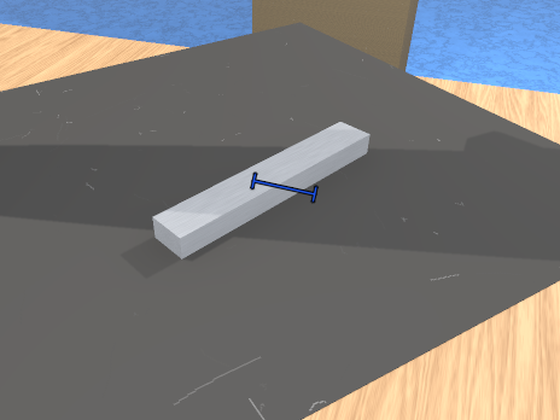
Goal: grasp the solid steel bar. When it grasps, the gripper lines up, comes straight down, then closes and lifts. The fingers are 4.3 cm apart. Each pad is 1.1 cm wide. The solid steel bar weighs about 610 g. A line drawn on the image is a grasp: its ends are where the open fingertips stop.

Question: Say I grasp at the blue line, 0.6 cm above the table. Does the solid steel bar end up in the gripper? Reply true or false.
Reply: false
